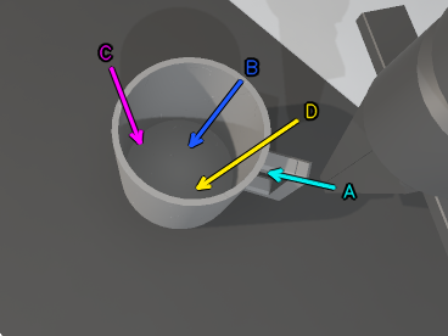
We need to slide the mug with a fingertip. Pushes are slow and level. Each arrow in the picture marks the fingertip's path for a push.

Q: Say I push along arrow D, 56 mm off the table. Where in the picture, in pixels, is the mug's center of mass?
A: (191, 159)

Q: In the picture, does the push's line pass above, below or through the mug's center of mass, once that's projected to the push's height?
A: Below it

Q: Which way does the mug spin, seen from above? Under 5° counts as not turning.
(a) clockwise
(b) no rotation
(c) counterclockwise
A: a
